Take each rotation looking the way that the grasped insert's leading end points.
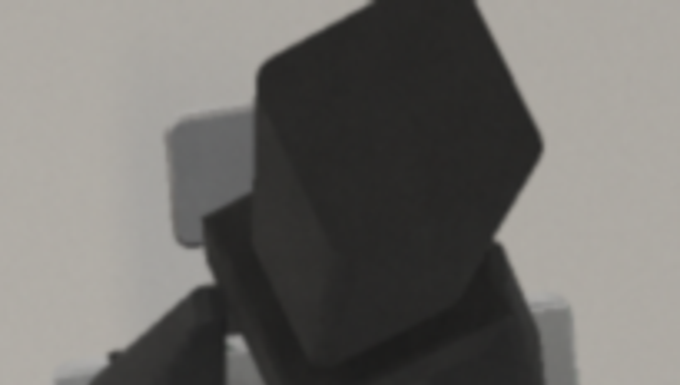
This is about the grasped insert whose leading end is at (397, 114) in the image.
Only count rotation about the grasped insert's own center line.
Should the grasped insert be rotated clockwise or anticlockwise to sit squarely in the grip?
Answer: anticlockwise

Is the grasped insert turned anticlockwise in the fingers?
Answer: no
